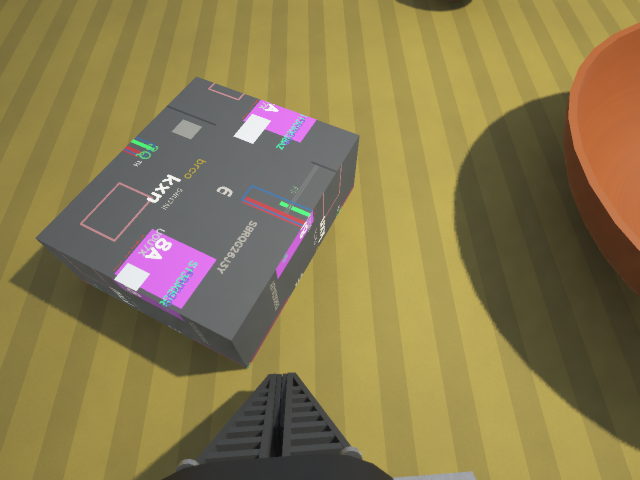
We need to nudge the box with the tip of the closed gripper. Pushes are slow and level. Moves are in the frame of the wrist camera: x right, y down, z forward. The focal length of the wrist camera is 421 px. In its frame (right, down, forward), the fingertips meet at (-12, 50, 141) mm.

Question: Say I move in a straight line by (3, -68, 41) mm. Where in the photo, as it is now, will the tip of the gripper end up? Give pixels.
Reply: (299, 199)

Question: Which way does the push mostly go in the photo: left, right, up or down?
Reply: up

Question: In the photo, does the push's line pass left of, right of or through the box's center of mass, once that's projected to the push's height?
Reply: Right of it

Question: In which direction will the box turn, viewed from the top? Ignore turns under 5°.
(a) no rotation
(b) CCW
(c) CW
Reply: b

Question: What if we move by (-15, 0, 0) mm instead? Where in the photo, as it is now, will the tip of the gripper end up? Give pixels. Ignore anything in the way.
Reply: (238, 389)

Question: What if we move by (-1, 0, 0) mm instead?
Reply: (281, 389)
